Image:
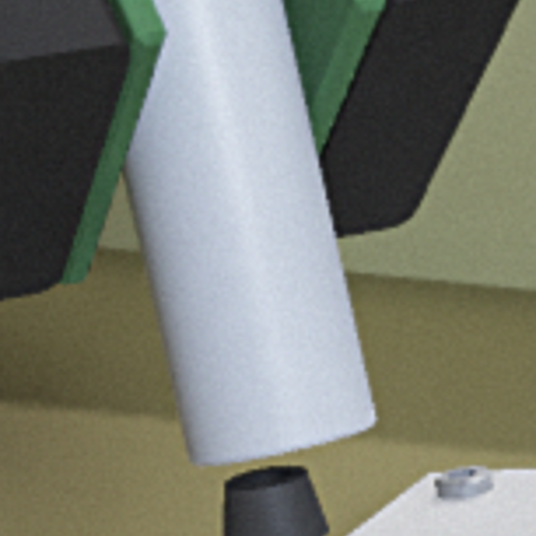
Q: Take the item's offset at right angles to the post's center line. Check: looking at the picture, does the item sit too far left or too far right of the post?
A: Too far right

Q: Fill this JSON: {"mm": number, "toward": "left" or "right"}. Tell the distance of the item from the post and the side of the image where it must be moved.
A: {"mm": 1.4, "toward": "left"}

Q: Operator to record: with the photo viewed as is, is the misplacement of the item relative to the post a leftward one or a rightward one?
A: Rightward

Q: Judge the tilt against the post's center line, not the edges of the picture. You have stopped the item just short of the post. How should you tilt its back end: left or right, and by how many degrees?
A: Right, 2.6°

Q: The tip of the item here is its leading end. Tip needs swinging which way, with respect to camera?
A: Away from the camera.

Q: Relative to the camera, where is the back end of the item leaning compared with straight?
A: Away from the camera
